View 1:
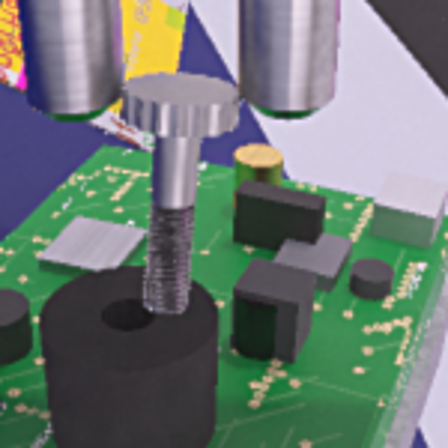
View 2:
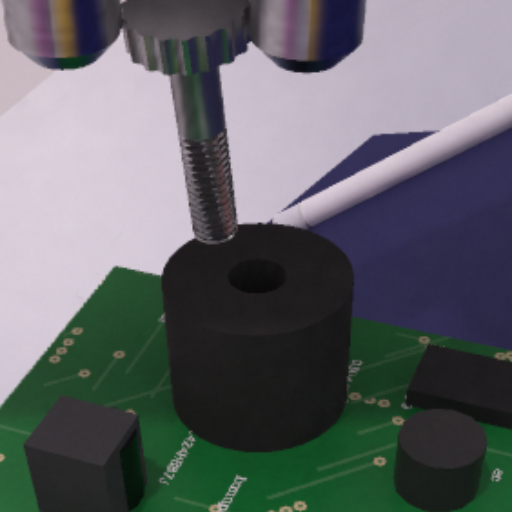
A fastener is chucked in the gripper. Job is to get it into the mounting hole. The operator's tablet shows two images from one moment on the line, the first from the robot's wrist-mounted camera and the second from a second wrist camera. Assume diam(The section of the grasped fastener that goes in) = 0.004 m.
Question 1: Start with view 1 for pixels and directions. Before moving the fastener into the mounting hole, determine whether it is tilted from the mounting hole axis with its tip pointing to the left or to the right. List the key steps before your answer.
Tip at [165, 304]
20 mm back along its center line: [180, 91]
If it were straight, that would be at [164, 100]
The difference has a component of 17.2 px to the right
At about 12.66 px/mm, that's 17.2 / 12.66 = 1.4 mm
Its tail end leans asin(1.4 / 20) = 4° that way, so its tip points to the left
Final answer: left
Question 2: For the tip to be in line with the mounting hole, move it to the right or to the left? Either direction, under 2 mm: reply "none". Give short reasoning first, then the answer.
Tip at [165, 304], mounting hole at [128, 314]
Gap along the axis ≈ 3.0 mm
Pushed straight in, it lands at [166, 331]
Its miss has a component of 37.0 px to the right
Scale that way ≈ 10.82 px/mm
Offset = 37.0 / 10.82 = 3.4 mm
Final answer: left
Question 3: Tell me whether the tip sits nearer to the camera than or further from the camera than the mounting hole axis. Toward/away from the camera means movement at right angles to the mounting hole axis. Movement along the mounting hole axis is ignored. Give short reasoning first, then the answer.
View 1: tip at [165, 304], mounting hole at [128, 314]
View 2: tip at [215, 231], mounting hole at [257, 276]
Let g be the gap along the axis, d the offset away from view 1's camera, and s the offset to the right in view 1
s ≈ 3.4 mm
In view 1 it looks 0.7 mm out along the axis: 0.81 g + 0.59 d - 0.01 s = 0.7
In view 2 it looks 3.9 mm out along the axis: 0.82 g - 0.57 d - 0.03 s = 3.9
Solving: g = 2.9 mm, d = -2.8 mm
Final answer: nearer
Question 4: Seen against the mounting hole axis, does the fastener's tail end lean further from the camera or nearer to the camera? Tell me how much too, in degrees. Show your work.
If it were straight, the fastener would be seen about 55° from end-on
It's seen about 61° from end-on
Its tail end leans 61 - 55 = 6° further from the camera, so its tip points nearer to the camera
Final answer: further, 6 degrees
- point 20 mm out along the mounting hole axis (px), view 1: [122, 120]
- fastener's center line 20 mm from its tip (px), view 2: [185, 7]
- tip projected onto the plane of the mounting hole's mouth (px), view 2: [217, 260]
